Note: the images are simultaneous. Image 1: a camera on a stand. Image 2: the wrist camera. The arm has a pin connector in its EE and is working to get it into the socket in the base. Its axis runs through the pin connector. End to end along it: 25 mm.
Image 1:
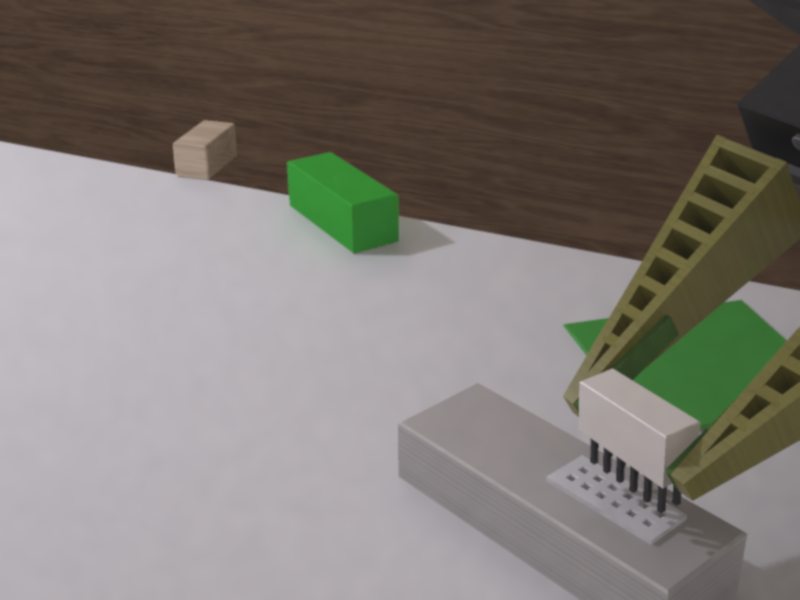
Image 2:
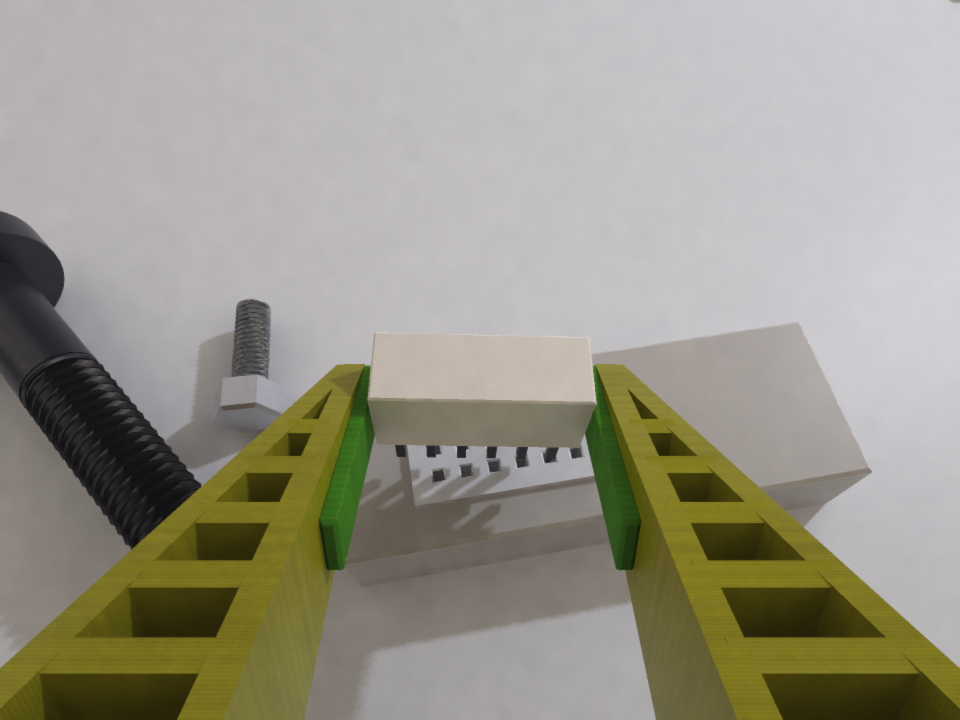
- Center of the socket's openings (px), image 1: (615, 495)
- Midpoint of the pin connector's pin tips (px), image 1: (634, 482)
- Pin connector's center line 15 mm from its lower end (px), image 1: (636, 433)
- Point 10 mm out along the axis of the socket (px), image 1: (618, 464)
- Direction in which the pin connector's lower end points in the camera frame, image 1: [0.06, 0.89, 0.46]
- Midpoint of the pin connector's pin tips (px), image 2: (476, 440)
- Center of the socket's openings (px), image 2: (505, 450)
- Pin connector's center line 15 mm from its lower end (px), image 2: (479, 399)
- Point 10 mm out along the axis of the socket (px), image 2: (507, 428)
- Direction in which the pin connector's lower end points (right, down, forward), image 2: [-0.04, 0.52, 0.85]
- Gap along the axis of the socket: 0.73 cm
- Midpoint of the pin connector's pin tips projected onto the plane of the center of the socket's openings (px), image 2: (476, 456)
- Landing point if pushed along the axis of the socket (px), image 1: (631, 504)

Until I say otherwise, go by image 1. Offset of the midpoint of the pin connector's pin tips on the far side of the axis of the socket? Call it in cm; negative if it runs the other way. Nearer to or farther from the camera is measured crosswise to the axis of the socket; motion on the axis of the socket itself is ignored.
-0.30

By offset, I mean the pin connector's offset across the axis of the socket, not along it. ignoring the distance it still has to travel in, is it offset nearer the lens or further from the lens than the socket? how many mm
nearer the lens, 3.0 mm

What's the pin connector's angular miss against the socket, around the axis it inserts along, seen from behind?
10.0 degrees clockwise

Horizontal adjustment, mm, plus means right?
-4.5 mm

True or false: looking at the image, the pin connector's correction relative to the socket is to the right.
False

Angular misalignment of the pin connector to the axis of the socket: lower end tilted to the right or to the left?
Right

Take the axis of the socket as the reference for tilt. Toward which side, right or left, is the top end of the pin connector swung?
left

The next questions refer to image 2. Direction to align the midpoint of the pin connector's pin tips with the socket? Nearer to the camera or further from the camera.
Further

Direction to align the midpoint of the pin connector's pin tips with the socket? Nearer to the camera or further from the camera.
Further
